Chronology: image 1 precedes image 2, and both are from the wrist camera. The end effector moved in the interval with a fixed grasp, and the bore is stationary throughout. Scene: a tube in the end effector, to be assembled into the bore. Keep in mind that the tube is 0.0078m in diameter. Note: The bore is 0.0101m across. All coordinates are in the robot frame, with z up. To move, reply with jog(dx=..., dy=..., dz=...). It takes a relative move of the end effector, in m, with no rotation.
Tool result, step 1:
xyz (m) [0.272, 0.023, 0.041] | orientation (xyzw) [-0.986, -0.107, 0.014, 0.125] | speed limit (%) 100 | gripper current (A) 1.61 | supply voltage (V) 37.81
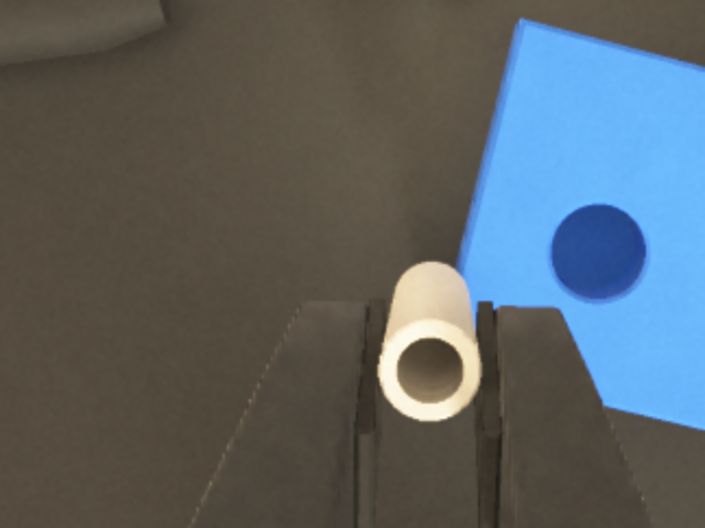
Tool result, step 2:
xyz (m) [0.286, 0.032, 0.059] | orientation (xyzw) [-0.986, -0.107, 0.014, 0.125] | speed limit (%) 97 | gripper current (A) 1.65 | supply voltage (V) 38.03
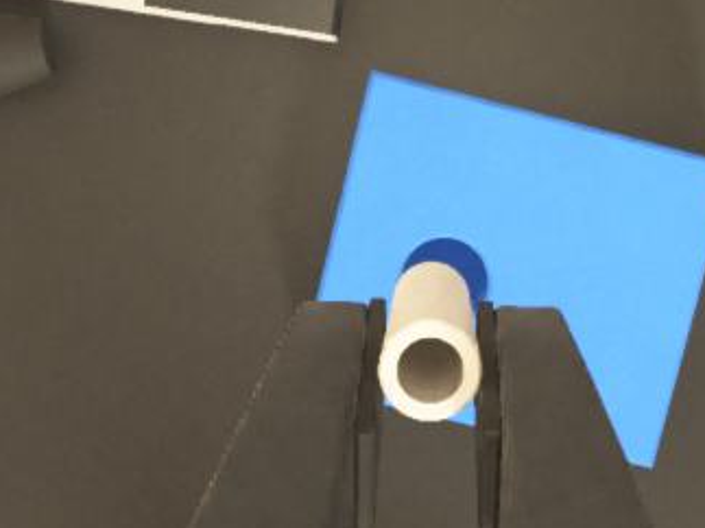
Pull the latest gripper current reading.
1.65 A

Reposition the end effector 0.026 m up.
jog(dx=0.000, dy=0.000, dz=0.026)

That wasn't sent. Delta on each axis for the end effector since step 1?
[0.014, 0.009, 0.018]

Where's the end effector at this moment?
[0.286, 0.032, 0.059]
